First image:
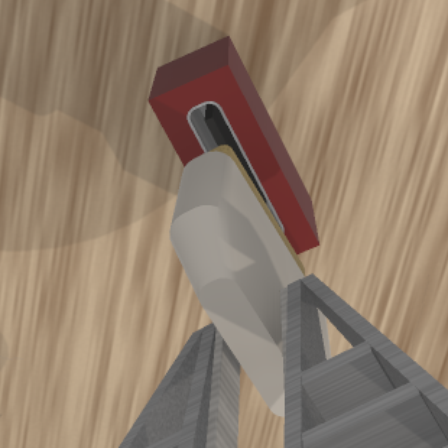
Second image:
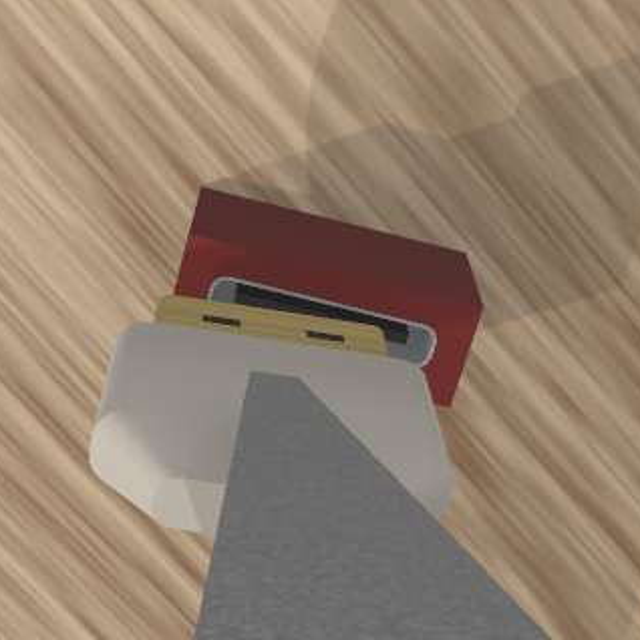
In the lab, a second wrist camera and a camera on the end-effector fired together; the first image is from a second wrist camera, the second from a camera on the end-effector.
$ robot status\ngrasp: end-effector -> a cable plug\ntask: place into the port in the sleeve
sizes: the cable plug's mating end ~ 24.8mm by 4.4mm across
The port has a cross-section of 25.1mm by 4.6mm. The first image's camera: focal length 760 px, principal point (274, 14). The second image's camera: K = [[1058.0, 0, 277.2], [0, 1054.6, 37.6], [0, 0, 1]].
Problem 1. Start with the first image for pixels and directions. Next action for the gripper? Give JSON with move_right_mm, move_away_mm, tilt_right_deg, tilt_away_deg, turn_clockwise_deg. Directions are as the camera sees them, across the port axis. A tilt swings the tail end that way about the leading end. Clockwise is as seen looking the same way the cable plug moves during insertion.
{"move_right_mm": -2.8, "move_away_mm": -5.0, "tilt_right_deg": 2, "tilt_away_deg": 2, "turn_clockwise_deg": 4}
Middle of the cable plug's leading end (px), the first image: (256, 214)
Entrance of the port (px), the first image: (236, 175)
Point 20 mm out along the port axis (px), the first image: (236, 252)
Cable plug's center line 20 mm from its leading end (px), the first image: (255, 294)
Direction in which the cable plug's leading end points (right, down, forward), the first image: [-0.02, -0.24, 0.97]
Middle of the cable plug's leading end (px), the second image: (269, 327)
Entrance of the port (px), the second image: (321, 322)
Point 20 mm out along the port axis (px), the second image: (323, 429)
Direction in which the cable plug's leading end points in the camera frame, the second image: [-0.02, -0.24, 0.97]
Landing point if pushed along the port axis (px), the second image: (270, 313)
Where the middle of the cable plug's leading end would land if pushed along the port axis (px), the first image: (255, 204)
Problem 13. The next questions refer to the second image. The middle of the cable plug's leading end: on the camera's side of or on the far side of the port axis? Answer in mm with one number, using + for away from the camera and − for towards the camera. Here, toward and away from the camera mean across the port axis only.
-0.8
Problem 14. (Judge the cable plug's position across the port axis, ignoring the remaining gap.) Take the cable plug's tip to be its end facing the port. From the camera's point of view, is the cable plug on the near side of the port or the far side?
The near side.
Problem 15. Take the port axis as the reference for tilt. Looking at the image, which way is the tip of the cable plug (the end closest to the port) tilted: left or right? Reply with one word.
left
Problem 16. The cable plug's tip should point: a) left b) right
b
